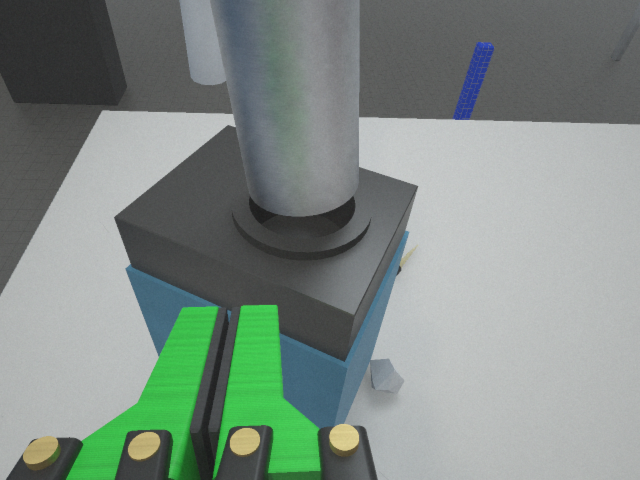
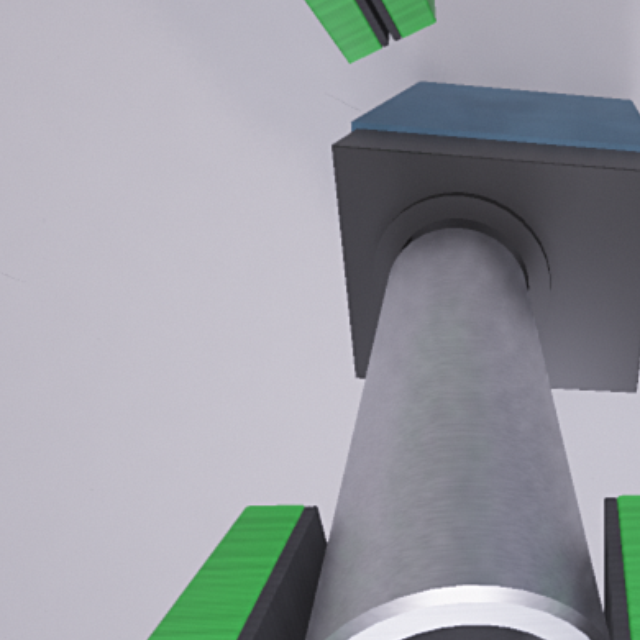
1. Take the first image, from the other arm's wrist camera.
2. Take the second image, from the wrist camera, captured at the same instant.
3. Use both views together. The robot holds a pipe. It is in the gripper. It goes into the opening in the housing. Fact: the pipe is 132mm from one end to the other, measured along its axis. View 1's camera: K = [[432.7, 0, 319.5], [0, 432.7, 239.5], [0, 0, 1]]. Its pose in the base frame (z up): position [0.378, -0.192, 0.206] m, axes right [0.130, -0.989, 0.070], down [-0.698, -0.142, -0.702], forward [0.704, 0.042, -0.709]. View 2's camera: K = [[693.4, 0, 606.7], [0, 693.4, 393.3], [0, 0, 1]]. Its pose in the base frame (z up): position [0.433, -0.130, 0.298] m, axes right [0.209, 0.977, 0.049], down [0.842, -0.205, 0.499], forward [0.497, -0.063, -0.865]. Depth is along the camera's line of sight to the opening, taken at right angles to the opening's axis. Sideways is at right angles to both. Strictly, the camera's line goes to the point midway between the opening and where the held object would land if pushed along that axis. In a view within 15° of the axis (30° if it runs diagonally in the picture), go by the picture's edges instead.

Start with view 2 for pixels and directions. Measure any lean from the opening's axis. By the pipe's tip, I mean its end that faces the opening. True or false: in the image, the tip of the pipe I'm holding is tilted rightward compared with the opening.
False

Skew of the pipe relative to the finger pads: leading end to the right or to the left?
left
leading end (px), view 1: x=303, y=181
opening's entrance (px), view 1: x=302, y=200
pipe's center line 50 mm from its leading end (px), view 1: x=288, y=29
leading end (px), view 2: x=458, y=295
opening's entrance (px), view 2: x=462, y=283
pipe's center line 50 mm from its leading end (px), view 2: x=459, y=380
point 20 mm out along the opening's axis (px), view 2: x=452, y=310
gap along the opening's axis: 8.7 mm
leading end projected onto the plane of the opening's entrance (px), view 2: x=462, y=283
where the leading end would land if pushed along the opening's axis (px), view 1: x=302, y=200
